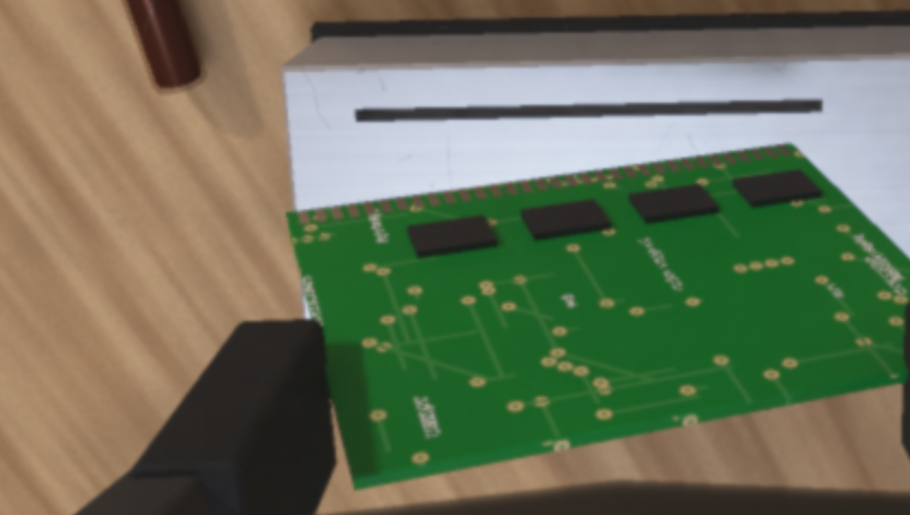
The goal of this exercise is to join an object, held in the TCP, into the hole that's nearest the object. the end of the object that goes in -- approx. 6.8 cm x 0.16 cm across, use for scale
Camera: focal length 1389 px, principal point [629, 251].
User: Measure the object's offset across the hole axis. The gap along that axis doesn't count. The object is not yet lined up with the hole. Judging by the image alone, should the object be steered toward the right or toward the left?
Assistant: Toward the right
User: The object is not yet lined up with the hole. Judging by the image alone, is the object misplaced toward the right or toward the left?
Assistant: Toward the left
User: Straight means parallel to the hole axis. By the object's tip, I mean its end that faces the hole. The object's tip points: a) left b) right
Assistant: a
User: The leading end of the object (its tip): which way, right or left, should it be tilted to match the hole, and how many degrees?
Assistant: Right, 17°
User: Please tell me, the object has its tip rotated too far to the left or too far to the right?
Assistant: Too far to the left.
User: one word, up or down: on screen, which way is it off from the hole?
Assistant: down
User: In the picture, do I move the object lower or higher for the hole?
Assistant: Move it higher in the picture.
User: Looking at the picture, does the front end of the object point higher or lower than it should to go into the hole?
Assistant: higher
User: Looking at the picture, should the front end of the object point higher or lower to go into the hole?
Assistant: lower
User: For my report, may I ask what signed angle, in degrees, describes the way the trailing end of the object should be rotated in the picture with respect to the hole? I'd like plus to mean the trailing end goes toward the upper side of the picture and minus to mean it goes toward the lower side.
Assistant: +12°
